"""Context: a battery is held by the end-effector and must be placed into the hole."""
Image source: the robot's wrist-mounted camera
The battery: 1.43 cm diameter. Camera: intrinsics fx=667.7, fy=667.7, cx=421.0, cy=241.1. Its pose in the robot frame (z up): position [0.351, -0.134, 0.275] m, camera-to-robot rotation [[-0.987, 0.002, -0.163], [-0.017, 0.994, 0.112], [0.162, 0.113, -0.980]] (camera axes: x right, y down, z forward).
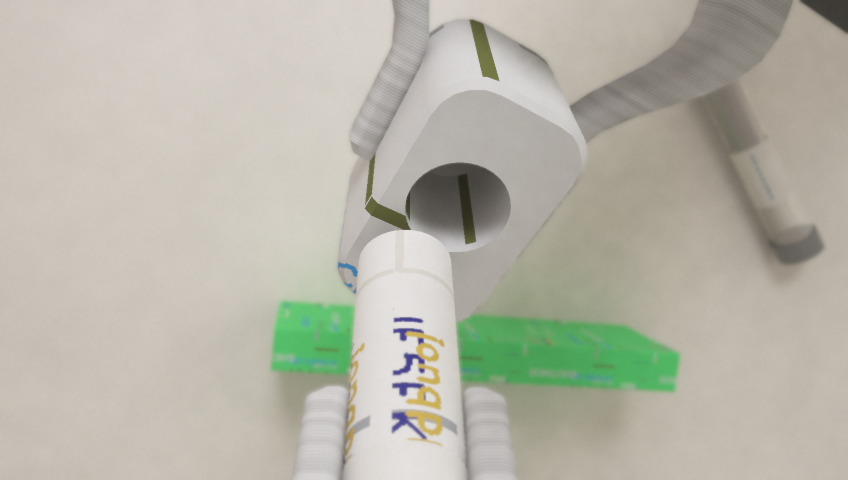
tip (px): (404, 263)
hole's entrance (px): (457, 209)
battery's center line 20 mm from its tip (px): (404, 366)
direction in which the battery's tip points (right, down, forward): [-0.02, -0.66, 0.76]
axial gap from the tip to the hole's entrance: 2.9 mm
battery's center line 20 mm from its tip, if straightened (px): (403, 356)
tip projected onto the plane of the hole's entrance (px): (405, 252)
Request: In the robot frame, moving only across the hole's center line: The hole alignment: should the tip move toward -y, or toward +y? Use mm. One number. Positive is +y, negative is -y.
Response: -7.2
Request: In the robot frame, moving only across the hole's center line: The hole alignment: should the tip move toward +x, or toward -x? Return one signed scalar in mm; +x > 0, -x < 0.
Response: -7.3
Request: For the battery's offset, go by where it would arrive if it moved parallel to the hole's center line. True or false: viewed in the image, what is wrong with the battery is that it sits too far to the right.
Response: False
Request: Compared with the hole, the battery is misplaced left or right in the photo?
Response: Left
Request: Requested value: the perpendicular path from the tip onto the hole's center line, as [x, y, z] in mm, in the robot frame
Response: [-7.3, -7.2, 5.0]
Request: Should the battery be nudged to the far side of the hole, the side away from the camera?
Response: No
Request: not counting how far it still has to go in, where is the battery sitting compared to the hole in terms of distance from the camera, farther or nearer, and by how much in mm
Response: farther, 7.7 mm
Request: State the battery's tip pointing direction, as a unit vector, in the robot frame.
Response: [-0.11, -0.57, -0.82]
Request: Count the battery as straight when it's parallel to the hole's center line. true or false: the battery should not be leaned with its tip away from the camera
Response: false
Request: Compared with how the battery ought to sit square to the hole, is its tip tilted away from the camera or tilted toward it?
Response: Toward it
